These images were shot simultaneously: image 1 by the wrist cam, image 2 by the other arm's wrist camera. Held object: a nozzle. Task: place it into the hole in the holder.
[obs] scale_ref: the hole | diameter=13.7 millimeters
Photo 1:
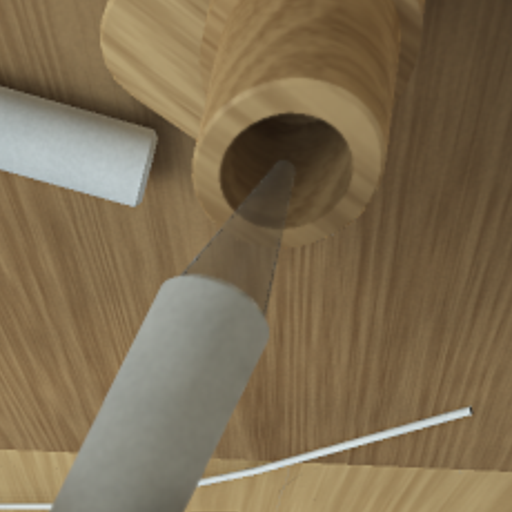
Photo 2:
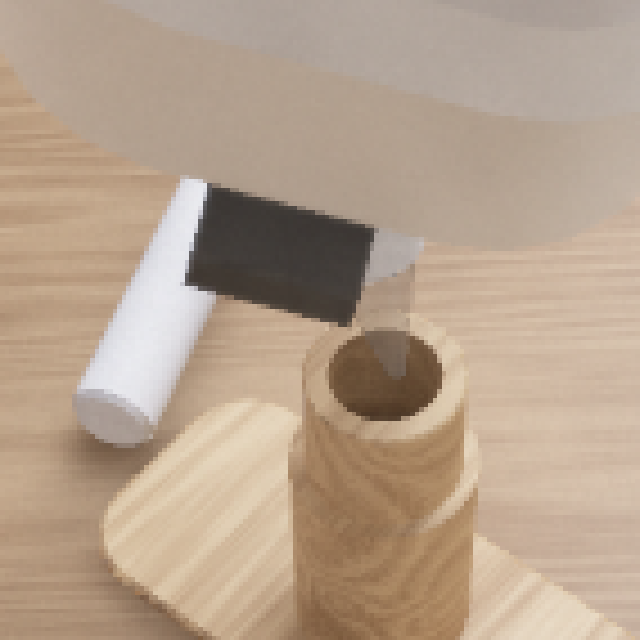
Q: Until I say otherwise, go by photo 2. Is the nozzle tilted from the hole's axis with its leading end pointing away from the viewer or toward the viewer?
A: Toward

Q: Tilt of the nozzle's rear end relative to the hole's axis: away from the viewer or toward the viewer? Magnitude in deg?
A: 17° away

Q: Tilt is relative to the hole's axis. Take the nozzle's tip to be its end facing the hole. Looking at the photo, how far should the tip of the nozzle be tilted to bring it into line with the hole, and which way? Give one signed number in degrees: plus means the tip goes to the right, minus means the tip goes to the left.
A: -10°

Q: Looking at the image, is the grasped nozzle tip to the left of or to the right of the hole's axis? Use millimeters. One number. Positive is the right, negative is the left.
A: +1.3

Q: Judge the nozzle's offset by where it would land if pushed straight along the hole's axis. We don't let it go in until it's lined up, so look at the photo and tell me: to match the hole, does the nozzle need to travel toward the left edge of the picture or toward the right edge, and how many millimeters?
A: Toward the left edge, 1.3 mm
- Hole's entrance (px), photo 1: (284, 175)
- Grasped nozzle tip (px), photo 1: (285, 168)
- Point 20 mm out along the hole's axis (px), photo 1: (257, 329)
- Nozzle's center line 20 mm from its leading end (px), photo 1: (202, 337)
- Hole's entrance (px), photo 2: (385, 374)
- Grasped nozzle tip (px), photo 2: (396, 373)
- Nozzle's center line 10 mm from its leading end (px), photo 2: (381, 304)
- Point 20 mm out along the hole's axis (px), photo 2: (386, 266)
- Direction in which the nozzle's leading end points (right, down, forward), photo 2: [0.20, 0.71, 0.67]
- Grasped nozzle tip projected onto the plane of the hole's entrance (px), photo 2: (396, 375)
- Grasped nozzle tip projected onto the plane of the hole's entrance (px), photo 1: (286, 164)
